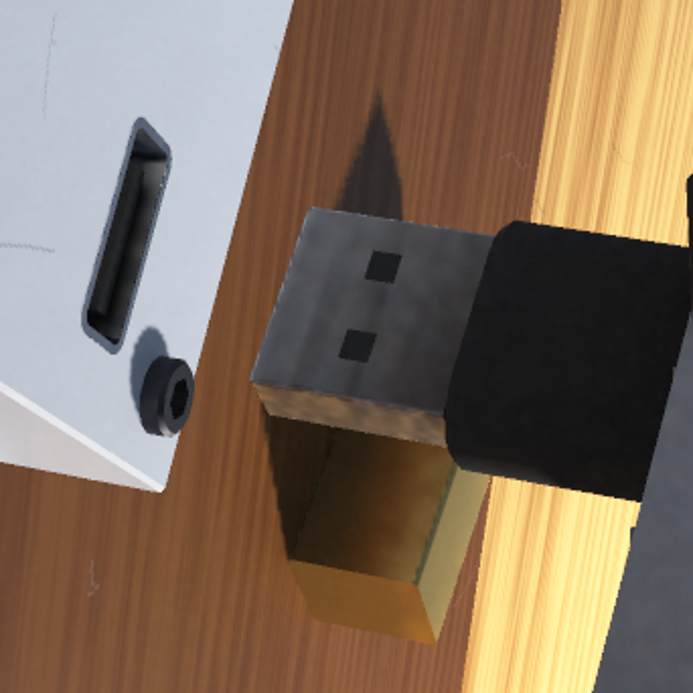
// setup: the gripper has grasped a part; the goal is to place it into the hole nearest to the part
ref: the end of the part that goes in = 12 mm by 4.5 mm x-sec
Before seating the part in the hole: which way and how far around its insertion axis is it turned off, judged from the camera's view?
clockwise 11.5°
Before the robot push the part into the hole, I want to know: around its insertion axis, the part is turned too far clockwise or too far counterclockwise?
Too far clockwise
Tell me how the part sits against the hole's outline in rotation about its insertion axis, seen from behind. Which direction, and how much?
Clockwise, 11.5 degrees
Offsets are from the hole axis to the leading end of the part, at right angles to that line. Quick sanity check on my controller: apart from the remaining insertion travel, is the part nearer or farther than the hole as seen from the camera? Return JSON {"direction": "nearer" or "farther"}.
{"direction": "nearer"}
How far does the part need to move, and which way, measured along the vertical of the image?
2.7 mm toward the top
